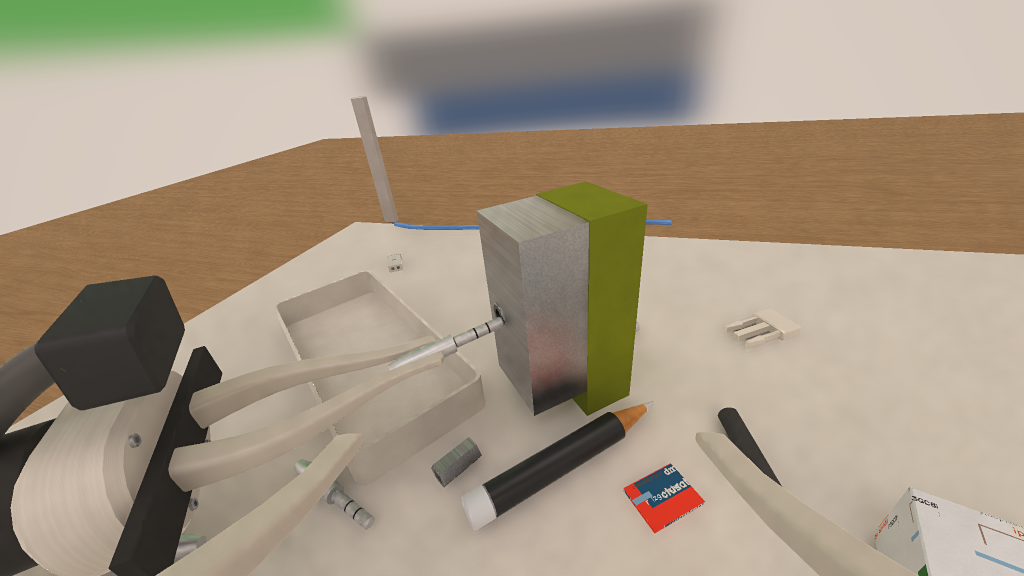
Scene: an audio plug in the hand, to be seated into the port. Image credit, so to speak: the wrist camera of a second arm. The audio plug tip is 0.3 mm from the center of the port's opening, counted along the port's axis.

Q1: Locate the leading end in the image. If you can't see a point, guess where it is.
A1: [502, 321]
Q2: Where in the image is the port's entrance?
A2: [498, 314]
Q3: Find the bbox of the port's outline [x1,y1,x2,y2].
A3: [495, 309, 500, 320]
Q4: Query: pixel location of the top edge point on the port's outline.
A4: [496, 309]
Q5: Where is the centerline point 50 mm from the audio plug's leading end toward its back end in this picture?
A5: [419, 358]
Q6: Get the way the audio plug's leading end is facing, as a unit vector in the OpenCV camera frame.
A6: [0.88, -0.38, 0.29]
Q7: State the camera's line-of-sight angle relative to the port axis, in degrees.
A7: 74°
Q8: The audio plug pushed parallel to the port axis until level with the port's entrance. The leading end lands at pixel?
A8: [502, 320]
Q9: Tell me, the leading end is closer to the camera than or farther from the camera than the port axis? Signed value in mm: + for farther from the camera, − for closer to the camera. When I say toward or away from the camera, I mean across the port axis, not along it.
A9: -5.1
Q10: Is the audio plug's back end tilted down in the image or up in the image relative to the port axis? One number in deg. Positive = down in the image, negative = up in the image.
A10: +4
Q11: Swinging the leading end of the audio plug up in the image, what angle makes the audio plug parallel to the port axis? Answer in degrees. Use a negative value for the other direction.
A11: -4
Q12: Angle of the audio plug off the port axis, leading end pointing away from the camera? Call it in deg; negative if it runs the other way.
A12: -3
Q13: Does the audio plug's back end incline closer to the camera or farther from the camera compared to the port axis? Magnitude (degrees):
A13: farther, 3°
